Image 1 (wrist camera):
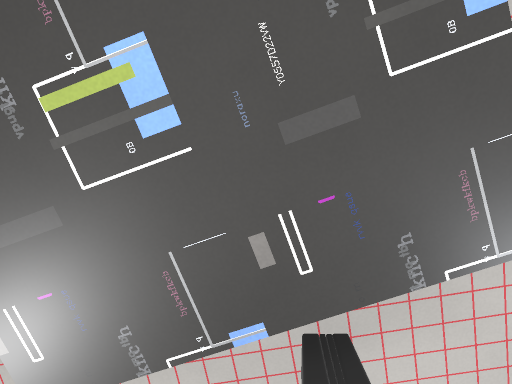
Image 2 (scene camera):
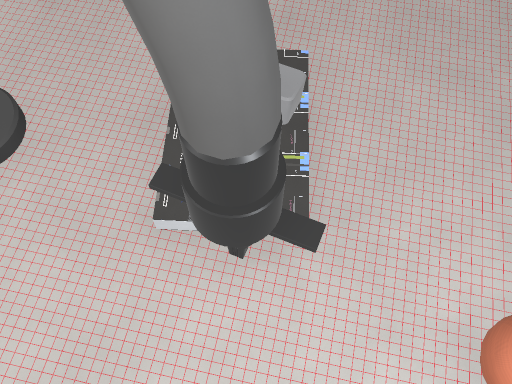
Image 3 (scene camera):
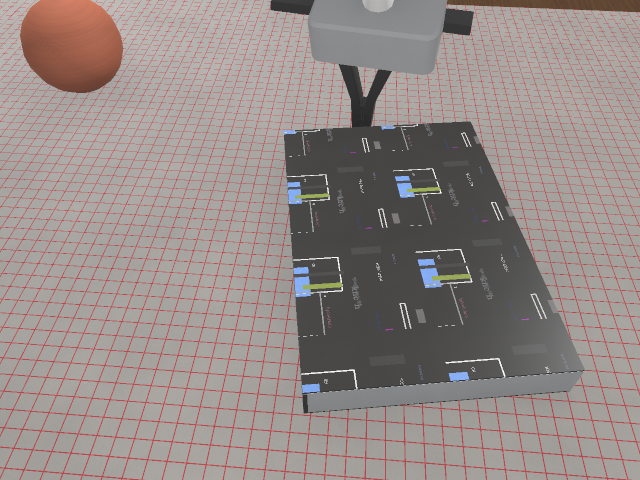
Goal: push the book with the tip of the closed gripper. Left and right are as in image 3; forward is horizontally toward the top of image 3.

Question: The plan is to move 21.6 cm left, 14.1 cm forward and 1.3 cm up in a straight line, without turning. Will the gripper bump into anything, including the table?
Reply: No.
